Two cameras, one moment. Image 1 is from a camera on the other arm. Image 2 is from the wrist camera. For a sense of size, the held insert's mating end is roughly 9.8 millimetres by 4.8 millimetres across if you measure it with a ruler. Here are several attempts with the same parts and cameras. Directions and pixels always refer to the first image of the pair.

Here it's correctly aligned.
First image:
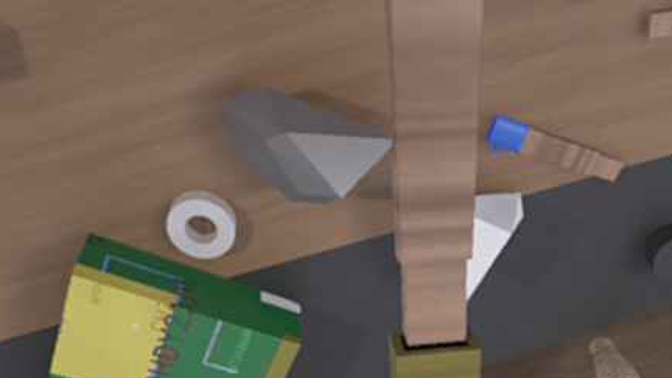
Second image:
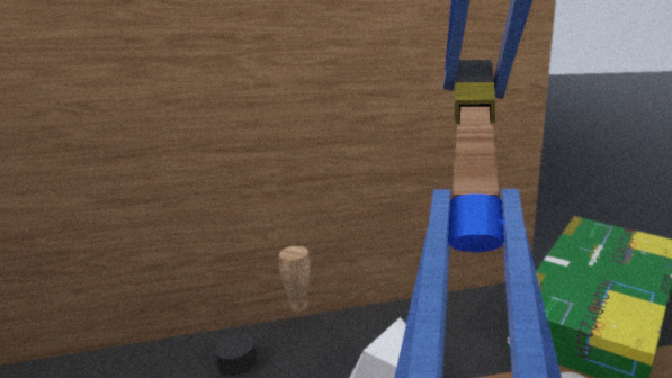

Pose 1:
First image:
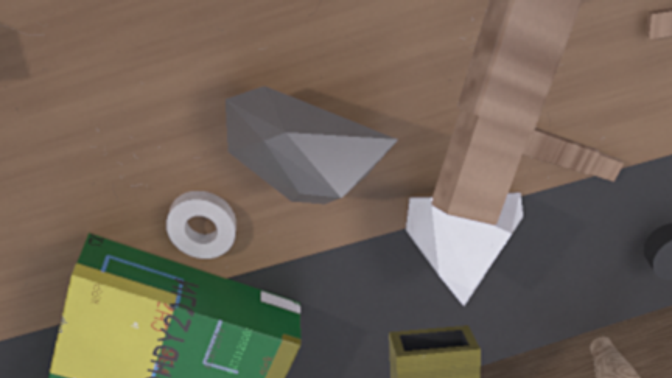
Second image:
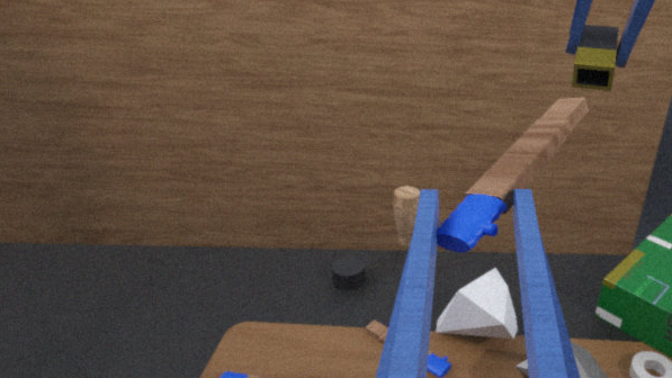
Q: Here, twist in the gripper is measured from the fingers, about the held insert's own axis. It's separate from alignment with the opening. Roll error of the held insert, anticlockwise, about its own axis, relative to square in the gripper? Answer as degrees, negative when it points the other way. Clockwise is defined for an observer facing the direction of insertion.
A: 24

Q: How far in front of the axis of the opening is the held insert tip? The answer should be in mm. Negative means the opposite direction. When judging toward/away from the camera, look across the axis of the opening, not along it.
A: -0.7

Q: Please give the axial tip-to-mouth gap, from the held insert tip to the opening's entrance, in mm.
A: 21.2

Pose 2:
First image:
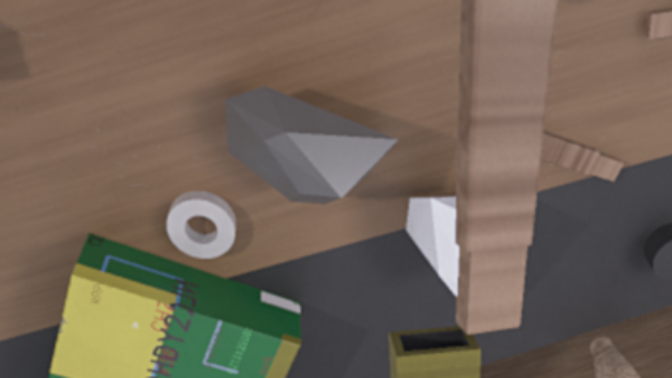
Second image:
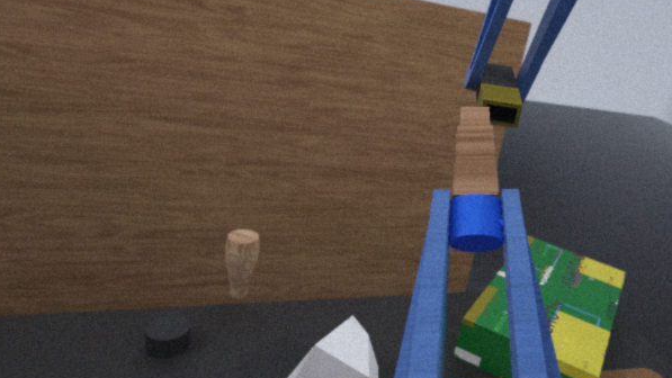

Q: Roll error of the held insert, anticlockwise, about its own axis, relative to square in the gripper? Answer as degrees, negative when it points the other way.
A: 0

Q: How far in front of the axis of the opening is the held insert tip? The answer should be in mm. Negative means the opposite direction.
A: -2.1

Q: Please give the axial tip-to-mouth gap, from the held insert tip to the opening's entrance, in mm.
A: 2.0
